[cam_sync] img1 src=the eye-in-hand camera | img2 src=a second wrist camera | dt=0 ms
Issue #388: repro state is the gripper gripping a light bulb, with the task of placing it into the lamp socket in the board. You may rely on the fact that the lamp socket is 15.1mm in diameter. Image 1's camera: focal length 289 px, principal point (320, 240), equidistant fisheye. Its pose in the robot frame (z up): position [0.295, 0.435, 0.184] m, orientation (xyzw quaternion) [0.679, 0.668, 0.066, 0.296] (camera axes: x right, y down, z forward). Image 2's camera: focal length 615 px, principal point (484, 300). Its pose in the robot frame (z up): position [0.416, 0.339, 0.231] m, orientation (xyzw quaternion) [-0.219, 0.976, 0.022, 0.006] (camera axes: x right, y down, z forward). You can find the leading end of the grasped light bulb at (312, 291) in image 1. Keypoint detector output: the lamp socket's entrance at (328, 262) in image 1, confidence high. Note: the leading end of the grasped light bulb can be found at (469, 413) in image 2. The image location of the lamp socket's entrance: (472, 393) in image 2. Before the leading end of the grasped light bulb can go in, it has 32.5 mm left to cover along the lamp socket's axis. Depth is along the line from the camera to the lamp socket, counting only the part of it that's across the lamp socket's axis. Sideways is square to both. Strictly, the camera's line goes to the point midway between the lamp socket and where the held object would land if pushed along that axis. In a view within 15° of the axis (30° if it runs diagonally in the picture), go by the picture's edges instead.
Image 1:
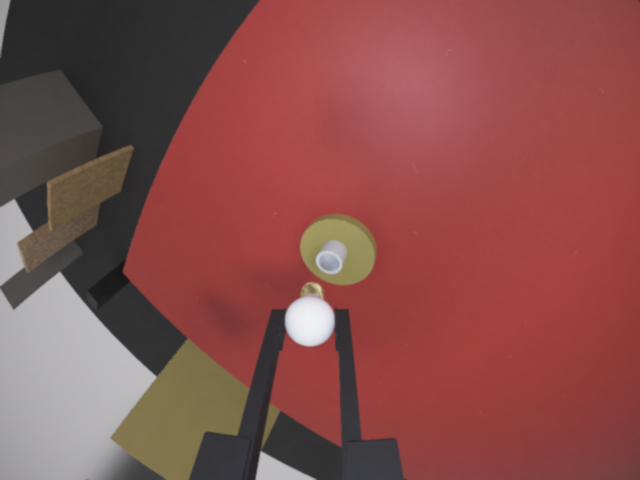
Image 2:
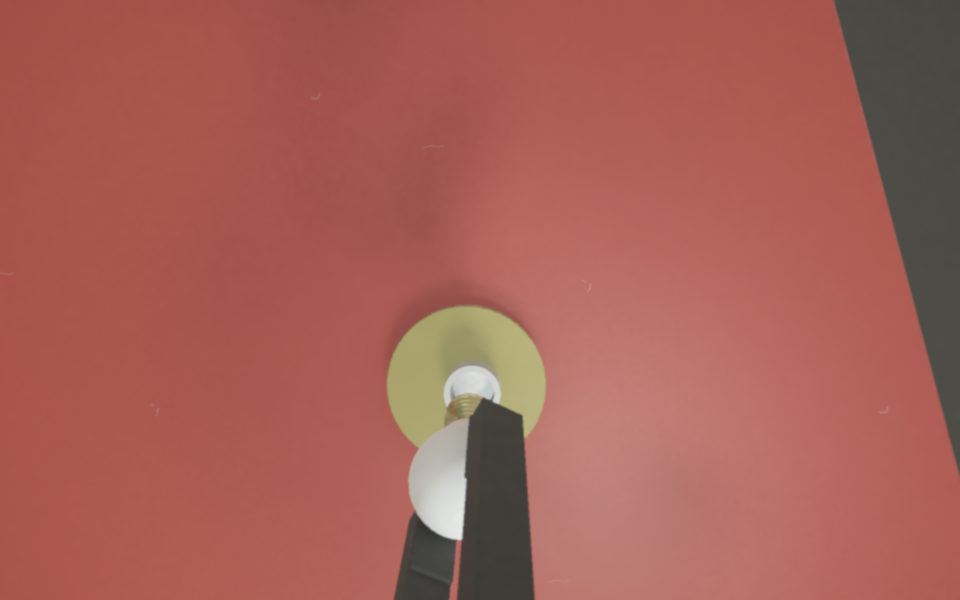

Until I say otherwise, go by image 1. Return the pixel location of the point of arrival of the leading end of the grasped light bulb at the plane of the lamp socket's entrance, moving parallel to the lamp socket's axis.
(327, 262)
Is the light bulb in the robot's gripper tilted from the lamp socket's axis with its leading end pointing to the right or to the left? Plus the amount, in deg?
12 deg left
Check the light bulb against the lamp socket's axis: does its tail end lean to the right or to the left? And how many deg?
12 deg right
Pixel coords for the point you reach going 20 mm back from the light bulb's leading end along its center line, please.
(310, 310)
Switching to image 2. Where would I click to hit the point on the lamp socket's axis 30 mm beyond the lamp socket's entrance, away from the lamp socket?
(467, 413)
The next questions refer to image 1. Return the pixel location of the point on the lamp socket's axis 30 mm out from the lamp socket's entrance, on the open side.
(315, 289)
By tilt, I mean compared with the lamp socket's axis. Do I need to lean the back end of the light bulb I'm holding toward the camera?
No.
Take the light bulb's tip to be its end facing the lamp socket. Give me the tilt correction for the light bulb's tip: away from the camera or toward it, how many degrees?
Toward the camera, 15°
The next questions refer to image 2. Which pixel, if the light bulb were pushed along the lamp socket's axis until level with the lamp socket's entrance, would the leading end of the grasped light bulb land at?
(474, 391)
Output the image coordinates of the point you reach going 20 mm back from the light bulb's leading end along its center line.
(466, 455)
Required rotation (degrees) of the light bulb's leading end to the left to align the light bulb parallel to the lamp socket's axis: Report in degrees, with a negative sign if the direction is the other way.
0
